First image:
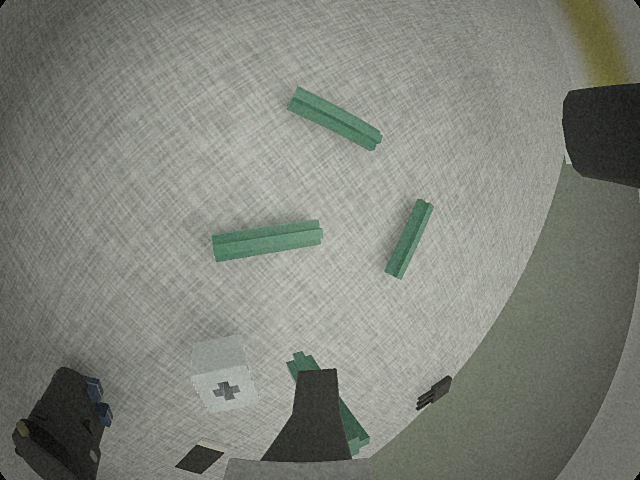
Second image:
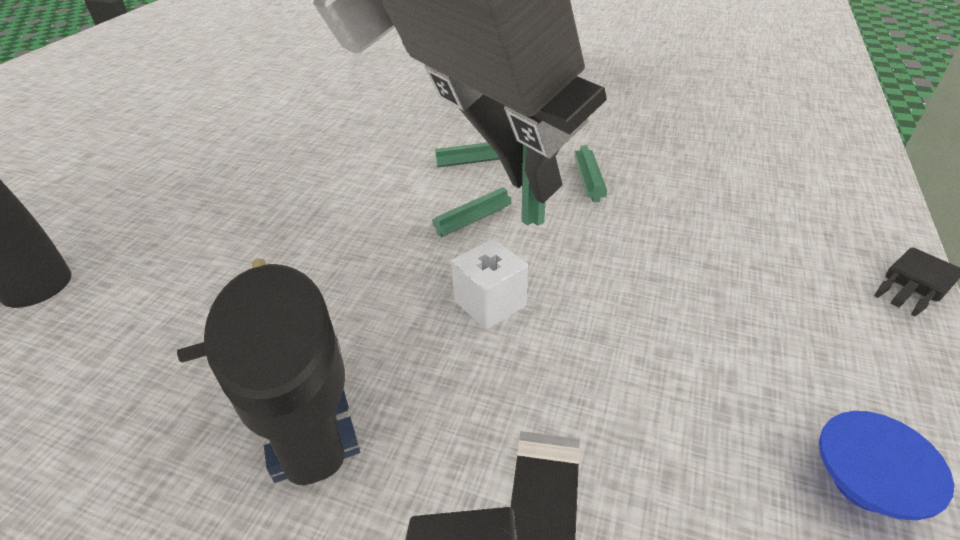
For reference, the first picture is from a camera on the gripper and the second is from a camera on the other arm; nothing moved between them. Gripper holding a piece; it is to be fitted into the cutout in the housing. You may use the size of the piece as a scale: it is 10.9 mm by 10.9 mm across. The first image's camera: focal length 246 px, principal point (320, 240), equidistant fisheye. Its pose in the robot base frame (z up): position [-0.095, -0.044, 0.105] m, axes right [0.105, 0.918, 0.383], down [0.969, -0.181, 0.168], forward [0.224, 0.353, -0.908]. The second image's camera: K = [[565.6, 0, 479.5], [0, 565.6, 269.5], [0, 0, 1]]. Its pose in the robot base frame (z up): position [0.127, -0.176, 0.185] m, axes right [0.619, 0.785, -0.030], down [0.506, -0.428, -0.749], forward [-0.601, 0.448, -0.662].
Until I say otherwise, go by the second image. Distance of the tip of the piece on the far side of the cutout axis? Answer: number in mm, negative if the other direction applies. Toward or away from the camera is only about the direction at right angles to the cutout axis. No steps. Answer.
+27.8

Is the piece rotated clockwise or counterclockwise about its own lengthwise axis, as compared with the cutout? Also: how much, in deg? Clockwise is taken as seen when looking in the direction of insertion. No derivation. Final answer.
0°

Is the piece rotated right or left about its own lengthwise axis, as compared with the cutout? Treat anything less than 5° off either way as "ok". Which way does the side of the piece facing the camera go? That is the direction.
ok
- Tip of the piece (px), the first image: (299, 362)
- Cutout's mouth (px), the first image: (226, 391)
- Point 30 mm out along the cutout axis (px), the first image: (236, 448)
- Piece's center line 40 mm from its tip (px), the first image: (344, 435)
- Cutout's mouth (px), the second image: (489, 262)
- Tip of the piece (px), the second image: (533, 219)
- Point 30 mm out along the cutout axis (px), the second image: (487, 205)
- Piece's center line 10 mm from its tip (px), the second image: (533, 201)
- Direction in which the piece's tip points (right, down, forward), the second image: [0.03, 0.75, 0.66]
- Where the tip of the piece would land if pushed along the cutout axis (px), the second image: (532, 224)
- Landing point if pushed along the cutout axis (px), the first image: (297, 358)
